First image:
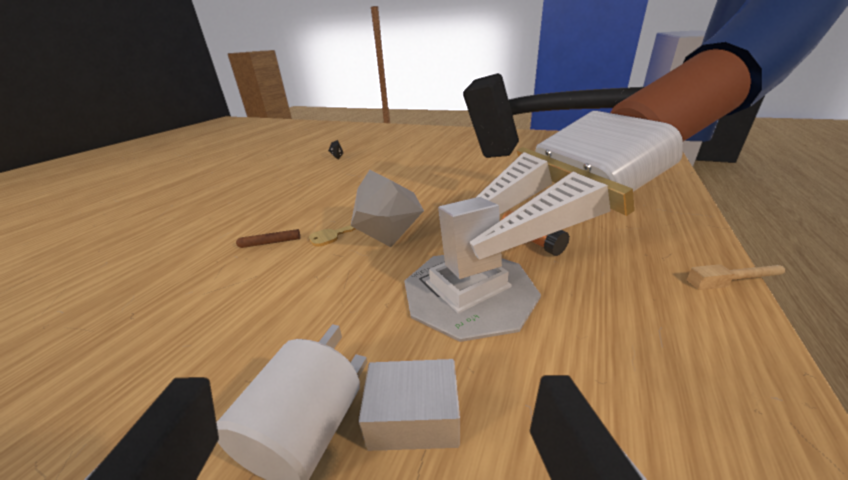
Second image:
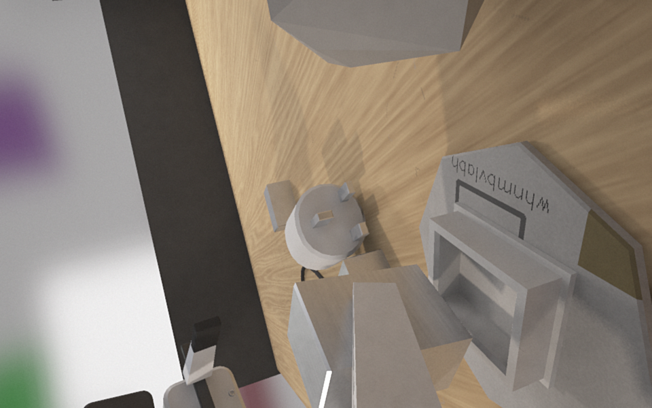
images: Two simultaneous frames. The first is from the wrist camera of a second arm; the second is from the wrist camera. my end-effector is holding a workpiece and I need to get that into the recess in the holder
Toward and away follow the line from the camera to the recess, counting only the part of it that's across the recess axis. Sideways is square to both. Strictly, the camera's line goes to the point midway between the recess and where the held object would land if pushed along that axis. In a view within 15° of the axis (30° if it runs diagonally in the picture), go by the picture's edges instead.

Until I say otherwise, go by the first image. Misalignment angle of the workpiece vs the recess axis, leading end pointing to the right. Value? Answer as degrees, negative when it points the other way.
5
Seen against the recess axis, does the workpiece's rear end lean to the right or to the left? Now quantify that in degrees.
left, 5 deg
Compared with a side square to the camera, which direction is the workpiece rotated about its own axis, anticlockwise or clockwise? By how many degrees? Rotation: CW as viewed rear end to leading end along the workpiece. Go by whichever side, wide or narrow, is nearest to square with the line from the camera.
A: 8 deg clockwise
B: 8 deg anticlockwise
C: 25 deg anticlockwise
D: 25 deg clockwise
C
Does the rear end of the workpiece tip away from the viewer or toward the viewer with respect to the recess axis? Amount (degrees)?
away, 8 deg
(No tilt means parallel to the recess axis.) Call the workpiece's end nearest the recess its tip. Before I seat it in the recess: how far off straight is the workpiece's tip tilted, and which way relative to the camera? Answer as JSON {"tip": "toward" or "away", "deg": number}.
{"tip": "toward", "deg": 8}
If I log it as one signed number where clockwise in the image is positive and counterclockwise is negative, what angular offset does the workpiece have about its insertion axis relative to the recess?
11°
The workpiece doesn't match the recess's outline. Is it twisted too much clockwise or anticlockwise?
clockwise
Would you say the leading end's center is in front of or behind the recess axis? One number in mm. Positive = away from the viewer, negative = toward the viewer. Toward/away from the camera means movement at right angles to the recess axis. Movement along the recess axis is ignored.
-8.1
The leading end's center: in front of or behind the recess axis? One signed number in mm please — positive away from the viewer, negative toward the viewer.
-8.1
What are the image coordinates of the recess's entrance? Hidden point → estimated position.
(468,270)
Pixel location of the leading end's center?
(472,266)
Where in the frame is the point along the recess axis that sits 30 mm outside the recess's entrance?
(468,231)
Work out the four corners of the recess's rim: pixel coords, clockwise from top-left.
(437,269), (475,253), (499,270), (460,289)
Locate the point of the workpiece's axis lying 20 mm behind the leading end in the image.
(470,237)
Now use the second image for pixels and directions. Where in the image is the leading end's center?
(433,323)
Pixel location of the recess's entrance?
(467,297)
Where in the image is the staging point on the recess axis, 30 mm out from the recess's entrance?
(374,329)
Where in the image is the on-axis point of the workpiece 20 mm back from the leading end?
(374,335)
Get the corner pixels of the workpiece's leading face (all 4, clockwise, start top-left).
(419,267), (472,337), (449,383), (403,312)
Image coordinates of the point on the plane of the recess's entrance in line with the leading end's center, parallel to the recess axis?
(459,313)
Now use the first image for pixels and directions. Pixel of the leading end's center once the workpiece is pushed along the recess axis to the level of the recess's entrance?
(472,277)
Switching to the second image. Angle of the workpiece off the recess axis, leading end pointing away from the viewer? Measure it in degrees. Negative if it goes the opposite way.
7
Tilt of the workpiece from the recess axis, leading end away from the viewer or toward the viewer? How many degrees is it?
away, 7 deg
